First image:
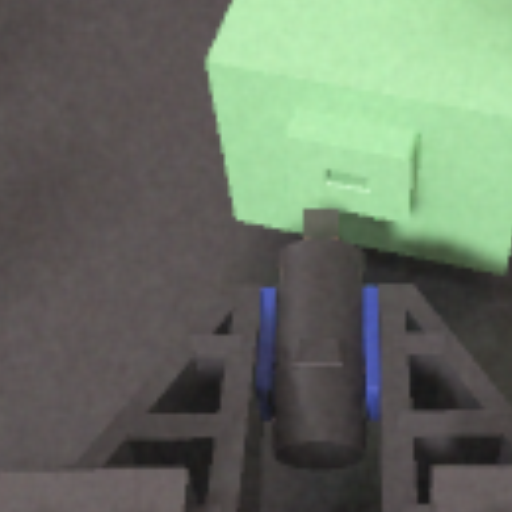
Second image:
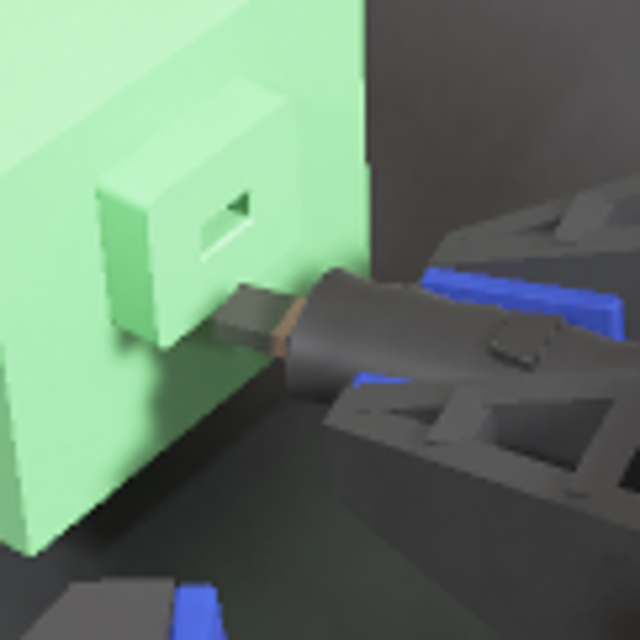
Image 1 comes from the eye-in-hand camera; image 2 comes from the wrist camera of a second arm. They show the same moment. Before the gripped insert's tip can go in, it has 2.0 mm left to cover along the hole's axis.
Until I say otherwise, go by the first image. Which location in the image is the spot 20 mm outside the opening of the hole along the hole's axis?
[302, 321]

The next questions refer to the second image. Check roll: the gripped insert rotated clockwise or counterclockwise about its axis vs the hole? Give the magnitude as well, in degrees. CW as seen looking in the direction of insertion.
Hard to tell from this view: probably between 22° clockwise and 7° counterclockwise. I'd look again from closer, or from another side.

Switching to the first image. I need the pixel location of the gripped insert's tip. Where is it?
[321, 212]

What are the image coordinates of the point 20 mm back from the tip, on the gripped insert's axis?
[320, 355]

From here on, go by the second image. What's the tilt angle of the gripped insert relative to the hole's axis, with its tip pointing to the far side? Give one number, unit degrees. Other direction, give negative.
-10

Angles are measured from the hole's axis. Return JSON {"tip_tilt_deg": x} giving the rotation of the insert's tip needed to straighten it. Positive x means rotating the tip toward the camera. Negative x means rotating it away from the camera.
{"tip_tilt_deg": -10}

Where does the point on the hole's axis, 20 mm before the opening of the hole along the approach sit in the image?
[463, 335]

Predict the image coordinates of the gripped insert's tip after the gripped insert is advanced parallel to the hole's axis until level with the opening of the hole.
[204, 299]

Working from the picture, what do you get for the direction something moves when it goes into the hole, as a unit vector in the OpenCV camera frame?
[-0.82, -0.41, 0.40]

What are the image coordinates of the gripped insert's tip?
[226, 310]

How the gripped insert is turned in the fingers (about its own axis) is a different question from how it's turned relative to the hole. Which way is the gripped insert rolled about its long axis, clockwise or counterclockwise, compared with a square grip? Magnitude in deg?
Hard to tell from this view: somewhere between 25° clockwise and 4° counterclockwise. A closer look or another angle would help.

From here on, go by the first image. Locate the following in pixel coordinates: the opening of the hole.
[347, 181]

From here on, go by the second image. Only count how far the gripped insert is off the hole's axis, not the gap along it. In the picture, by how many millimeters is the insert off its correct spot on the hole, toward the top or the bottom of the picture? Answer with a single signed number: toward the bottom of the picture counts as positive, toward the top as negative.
+5 mm

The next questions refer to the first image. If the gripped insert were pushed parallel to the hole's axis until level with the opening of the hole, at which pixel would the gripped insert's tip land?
[326, 200]

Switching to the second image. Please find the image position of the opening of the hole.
[227, 223]

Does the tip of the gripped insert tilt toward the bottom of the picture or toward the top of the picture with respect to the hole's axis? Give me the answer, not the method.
Down

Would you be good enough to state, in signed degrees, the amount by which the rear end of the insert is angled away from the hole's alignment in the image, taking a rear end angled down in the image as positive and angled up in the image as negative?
-11°

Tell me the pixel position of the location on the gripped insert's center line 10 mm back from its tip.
[361, 344]

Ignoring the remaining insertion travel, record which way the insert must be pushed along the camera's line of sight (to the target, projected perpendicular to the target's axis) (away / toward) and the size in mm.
Toward, 2 mm

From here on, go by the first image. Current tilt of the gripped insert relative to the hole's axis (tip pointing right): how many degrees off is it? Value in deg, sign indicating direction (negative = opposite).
-14
